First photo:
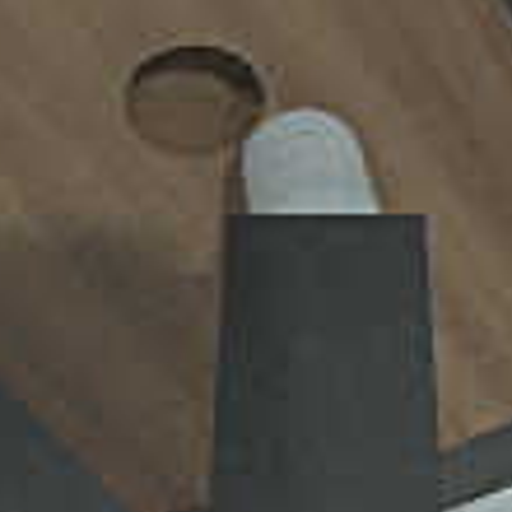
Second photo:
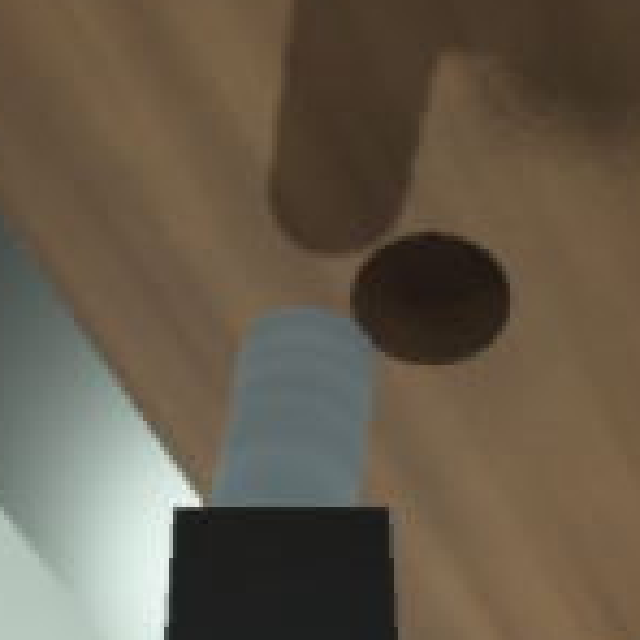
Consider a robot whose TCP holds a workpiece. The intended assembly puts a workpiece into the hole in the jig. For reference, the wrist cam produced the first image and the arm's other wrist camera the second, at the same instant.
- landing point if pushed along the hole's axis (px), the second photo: (316, 291)
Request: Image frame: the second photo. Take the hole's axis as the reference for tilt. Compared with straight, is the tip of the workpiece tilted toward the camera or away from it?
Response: The tip is tilted 10° toward the camera.
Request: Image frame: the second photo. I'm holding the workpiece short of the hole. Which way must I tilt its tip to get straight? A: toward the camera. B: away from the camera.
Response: B
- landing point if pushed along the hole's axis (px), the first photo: (294, 101)
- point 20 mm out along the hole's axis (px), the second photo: (424, 448)
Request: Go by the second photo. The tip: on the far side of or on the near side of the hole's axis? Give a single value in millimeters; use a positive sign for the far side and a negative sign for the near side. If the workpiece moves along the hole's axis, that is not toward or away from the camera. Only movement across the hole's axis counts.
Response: -0.3
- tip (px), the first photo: (301, 162)
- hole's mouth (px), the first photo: (194, 102)
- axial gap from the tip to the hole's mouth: 9.5 mm
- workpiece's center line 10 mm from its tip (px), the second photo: (292, 448)
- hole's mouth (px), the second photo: (430, 301)
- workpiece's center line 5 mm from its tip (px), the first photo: (308, 189)
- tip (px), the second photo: (308, 356)
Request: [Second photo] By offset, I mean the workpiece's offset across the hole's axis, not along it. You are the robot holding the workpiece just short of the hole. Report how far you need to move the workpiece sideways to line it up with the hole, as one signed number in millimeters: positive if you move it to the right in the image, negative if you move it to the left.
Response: +9.8 mm
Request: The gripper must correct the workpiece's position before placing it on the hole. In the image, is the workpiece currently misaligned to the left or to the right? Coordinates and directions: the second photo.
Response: To the left
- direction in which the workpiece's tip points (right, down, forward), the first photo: [-0.13, -0.57, 0.81]
